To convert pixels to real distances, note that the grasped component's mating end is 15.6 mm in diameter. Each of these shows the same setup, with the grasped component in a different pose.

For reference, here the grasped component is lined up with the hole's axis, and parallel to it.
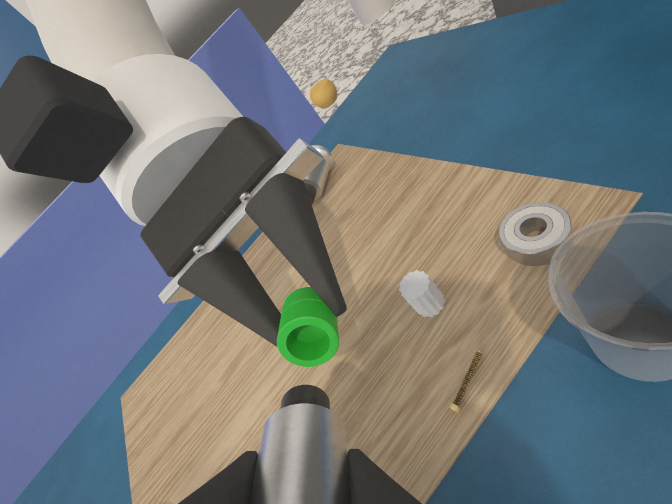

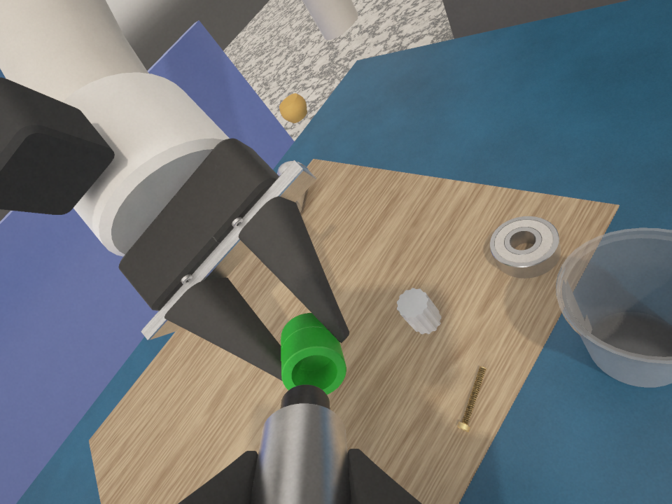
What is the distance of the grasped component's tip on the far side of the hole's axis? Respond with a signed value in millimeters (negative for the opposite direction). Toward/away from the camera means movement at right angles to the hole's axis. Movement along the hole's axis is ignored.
-6.3
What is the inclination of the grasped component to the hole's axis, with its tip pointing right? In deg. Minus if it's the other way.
+7
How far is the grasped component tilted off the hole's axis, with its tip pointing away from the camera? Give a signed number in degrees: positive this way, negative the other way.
-1
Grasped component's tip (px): (305, 401)
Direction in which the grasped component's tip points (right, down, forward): [-0.04, -0.41, 0.91]

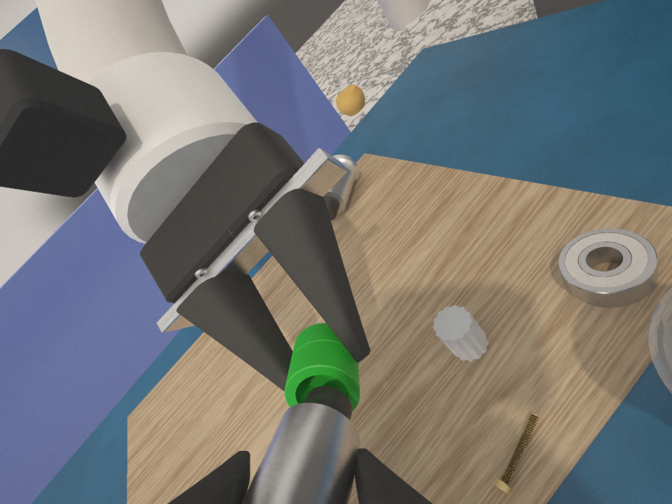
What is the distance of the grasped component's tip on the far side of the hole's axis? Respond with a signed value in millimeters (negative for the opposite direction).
+0.7
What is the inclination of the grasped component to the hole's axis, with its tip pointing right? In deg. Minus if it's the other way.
+12
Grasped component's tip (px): (329, 404)
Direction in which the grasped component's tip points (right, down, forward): [0.23, -0.38, 0.90]

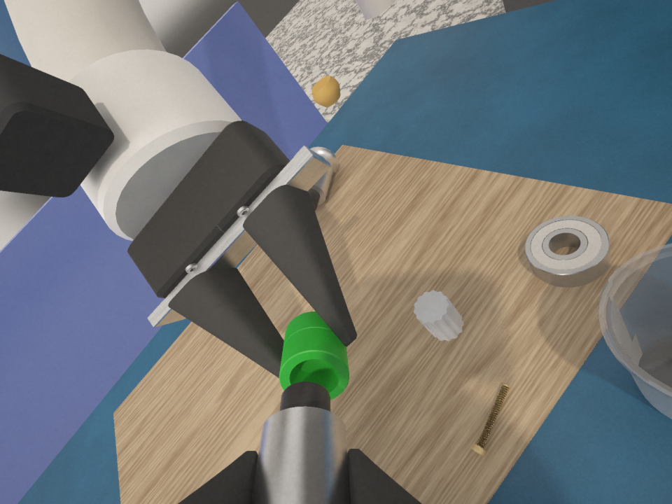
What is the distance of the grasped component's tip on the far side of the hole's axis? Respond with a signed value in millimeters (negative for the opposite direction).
-3.7
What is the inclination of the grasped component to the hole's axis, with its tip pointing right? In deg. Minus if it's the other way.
0
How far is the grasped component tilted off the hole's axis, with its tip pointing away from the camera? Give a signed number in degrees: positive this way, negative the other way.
-7
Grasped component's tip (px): (305, 396)
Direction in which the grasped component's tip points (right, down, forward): [-0.03, -0.53, 0.85]

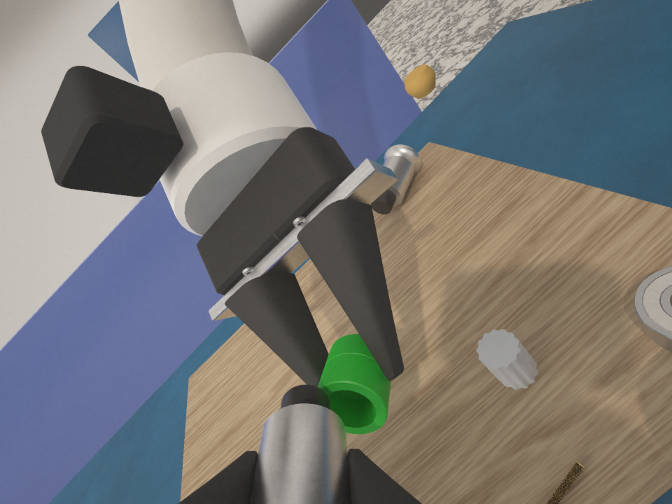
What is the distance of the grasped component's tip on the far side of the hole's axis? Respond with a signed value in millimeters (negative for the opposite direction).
-2.2
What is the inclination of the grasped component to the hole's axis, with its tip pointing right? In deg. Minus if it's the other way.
-14
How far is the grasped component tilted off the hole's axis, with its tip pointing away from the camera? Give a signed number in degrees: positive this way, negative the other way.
+6
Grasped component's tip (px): (305, 401)
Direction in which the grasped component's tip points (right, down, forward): [-0.04, -0.41, 0.91]
